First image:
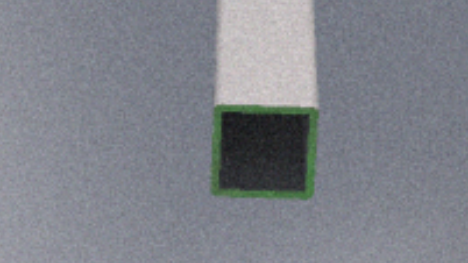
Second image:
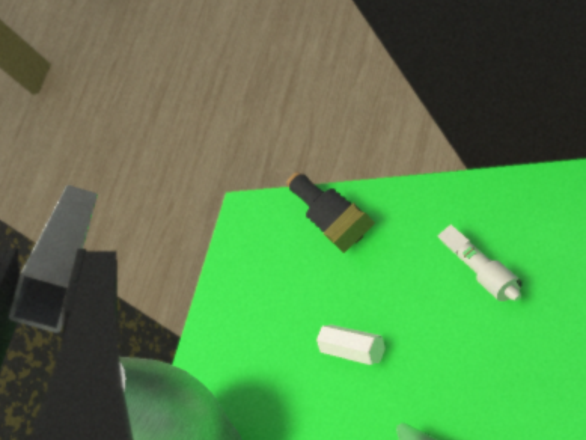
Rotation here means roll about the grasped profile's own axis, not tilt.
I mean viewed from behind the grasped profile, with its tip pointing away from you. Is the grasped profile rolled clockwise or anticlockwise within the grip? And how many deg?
16° clockwise
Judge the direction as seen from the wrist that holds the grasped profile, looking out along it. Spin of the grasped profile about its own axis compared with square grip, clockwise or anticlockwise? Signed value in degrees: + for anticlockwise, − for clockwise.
-16
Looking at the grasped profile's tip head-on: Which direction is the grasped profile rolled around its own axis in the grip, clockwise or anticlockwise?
anticlockwise
